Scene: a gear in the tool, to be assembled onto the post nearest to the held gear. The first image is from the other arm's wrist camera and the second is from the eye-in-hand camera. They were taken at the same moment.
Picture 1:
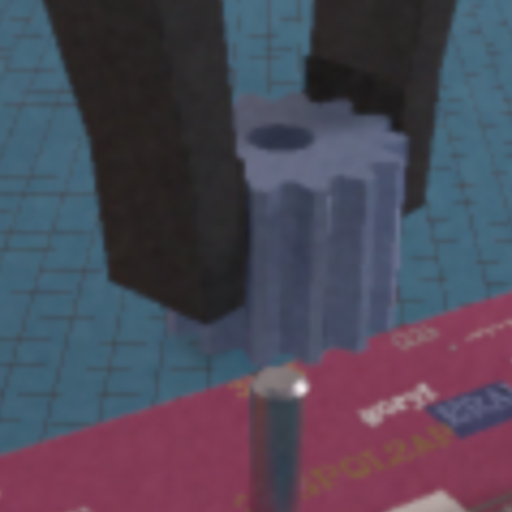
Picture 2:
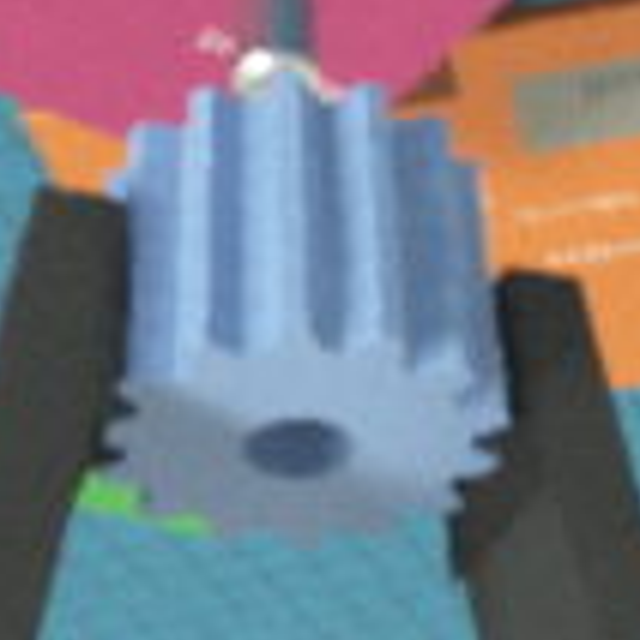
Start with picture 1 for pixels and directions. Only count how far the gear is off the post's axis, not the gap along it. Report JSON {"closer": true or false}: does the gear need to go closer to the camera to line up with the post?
{"closer": false}
